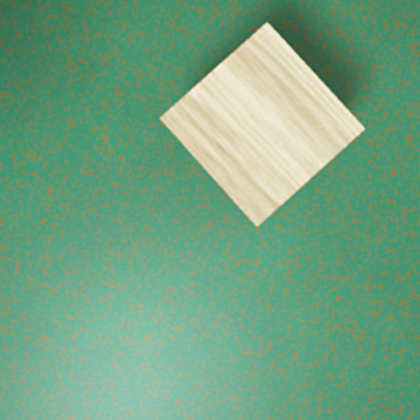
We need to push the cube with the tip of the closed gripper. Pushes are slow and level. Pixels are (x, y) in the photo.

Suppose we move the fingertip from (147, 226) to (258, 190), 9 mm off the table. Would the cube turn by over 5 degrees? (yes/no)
yes
